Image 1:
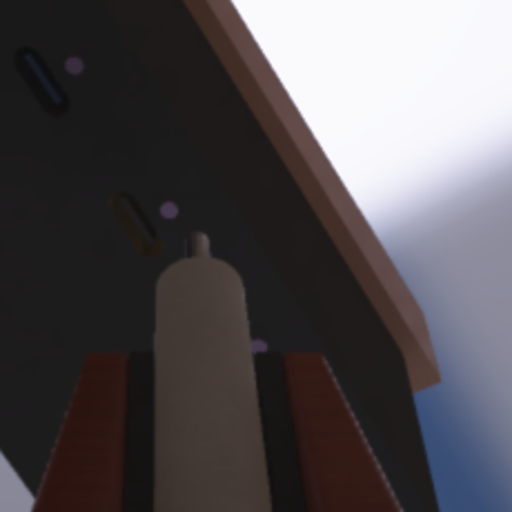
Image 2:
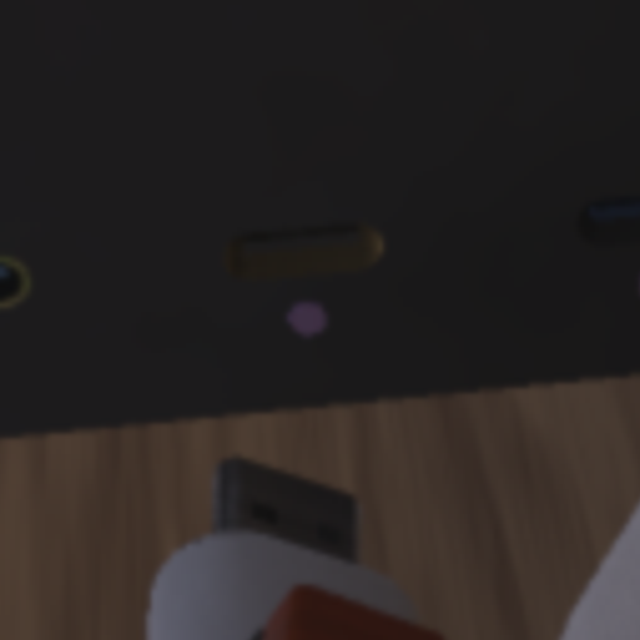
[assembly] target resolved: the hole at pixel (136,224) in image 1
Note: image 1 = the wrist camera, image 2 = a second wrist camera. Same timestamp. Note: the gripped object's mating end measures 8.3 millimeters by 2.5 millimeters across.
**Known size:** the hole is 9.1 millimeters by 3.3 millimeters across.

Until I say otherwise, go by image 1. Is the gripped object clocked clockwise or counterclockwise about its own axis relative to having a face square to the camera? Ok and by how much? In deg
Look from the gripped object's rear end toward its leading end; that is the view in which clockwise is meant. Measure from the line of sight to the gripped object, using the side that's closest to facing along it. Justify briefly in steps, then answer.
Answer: Across its leading end, its midline runs from (185, 265) to (210, 264)
Square to the camera, that would run from (185, 265) to (210, 264)
So it's rolled about 0°
Final answer: 0°
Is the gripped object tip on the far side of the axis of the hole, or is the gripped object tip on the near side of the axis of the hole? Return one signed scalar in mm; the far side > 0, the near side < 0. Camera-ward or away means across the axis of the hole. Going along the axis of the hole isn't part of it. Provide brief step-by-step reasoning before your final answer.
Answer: Image 1: leading end at (198, 265), hole at (136, 224)
Image 2: leading end at (286, 486), hole at (303, 252)
Let g be the gap along the axis, d the offset away from image 1's camera, and s the offset to the right in image 1
s ≈ 7.2 mm
In image 1 it looks 2.6 mm out along the axis: 0.57 g + 0.82 d - 0.05 s = 2.6
In image 2 it looks 11.6 mm out along the axis: 0.64 g - 0.5 d + 0.59 s = 11.6
Solving: g = 9.3 mm, d = -2.8 mm
Final answer: -2.8
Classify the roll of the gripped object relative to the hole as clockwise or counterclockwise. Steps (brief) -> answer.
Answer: Across its leading end, its midline runs from (185, 265) to (210, 264)
Matched to the hole, that would run from (187, 270) to (208, 259)
So it's rolled about 28° clockwise
Final answer: clockwise
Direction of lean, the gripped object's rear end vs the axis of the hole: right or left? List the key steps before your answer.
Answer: Leading end at (198, 265)
20 mm back along its center line: (208, 431)
If it were straight, that would be at (185, 424)
The difference has a component of 23.3 px right
At about 12.36 px/mm, that's 23.3 / 12.36 = 1.9 mm
Its rear end leans asin(1.9 / 20) = 5° that way, so its leading end points left
Final answer: right
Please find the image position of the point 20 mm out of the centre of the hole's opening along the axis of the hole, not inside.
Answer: (110, 355)
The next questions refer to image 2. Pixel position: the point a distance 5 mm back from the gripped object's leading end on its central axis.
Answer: (286, 567)
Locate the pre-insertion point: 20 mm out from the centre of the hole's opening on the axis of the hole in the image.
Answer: (336, 535)
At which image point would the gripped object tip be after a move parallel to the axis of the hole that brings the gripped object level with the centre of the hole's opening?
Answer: (274, 362)
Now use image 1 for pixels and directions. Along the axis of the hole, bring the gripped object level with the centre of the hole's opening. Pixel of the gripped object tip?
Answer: (202, 212)
